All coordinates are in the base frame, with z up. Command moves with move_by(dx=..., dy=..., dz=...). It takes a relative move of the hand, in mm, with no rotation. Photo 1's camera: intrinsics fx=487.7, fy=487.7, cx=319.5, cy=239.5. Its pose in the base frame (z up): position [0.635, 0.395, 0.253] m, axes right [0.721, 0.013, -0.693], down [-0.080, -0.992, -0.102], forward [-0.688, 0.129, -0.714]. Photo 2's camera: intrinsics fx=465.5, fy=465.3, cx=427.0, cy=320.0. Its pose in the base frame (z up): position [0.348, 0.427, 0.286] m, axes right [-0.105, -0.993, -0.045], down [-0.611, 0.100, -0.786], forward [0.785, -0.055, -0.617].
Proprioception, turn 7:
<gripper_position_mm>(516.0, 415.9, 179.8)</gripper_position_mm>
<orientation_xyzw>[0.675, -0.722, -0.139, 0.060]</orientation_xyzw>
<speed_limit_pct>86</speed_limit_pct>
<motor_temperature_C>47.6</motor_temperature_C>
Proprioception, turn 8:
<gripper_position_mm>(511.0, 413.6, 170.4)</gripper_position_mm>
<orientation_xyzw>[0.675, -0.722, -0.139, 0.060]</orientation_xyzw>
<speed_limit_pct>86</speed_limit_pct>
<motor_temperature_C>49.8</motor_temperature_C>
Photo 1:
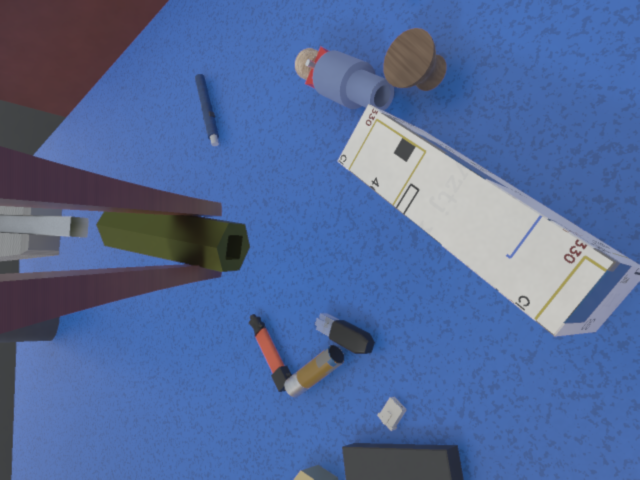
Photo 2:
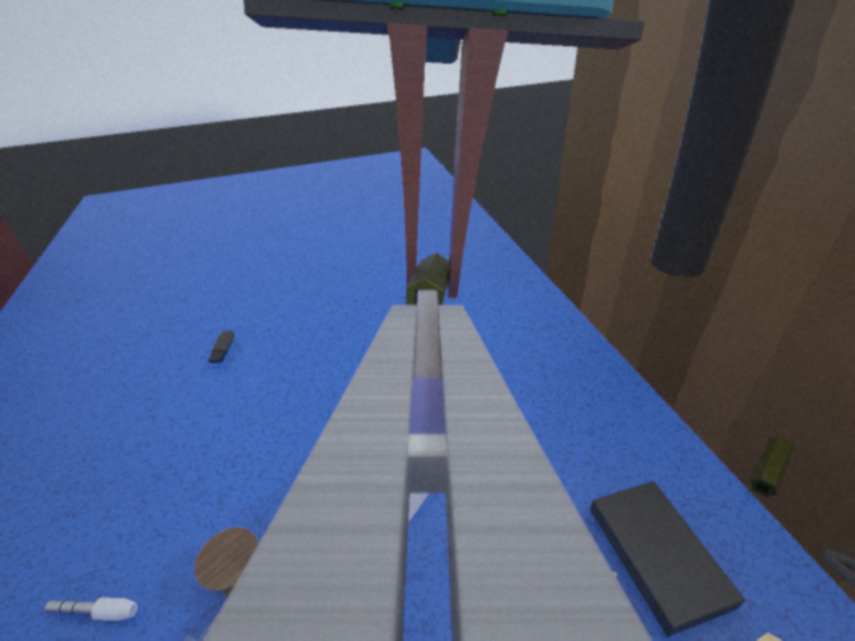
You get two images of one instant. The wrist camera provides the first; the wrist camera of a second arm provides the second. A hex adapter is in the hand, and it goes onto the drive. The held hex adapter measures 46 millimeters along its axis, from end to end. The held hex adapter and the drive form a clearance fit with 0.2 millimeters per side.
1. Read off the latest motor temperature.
49.8 C
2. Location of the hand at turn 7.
(516.0, 415.9, 179.8)
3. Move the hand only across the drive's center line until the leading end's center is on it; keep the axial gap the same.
move_by(dx=0.9, dy=-1.6, dz=3.9)
